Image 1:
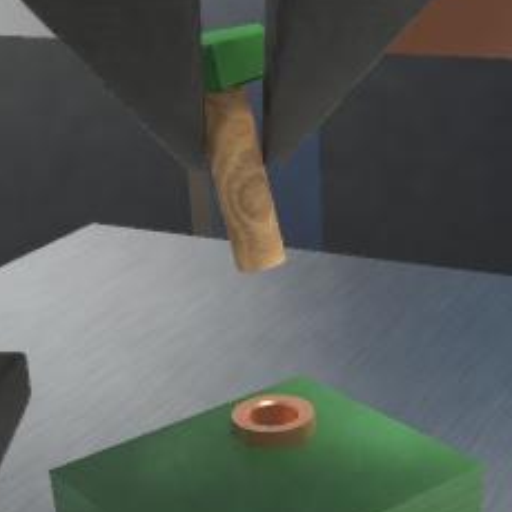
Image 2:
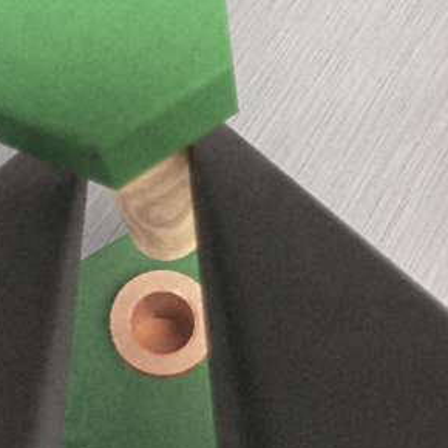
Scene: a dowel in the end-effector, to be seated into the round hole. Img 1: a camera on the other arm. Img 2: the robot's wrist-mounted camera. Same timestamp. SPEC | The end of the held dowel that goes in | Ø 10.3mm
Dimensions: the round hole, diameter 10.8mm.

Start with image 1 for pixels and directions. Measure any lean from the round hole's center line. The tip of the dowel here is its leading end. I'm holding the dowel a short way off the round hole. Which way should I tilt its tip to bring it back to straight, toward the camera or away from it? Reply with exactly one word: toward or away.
away
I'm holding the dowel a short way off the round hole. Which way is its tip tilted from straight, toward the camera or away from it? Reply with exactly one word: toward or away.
toward
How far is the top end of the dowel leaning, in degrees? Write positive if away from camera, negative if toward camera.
+3°
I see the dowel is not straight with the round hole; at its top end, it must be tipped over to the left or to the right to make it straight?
It must be tipped to the right.
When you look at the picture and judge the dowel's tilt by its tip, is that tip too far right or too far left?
The tip is too far right.
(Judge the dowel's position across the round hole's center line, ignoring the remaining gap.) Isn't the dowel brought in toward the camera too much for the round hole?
No
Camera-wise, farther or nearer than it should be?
Farther
